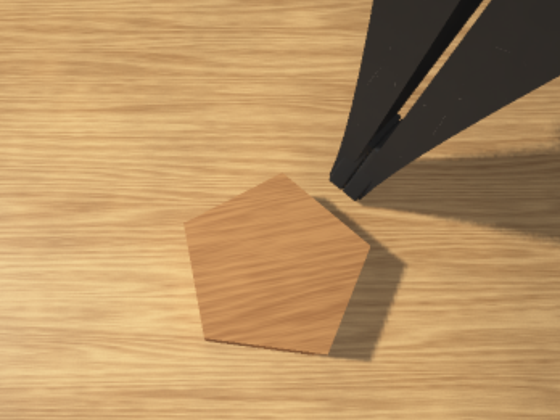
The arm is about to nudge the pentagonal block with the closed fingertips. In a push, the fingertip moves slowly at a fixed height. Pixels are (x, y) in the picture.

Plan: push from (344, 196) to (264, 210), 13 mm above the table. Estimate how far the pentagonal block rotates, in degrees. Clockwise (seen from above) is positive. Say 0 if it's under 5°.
-22

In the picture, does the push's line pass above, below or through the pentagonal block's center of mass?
Above it
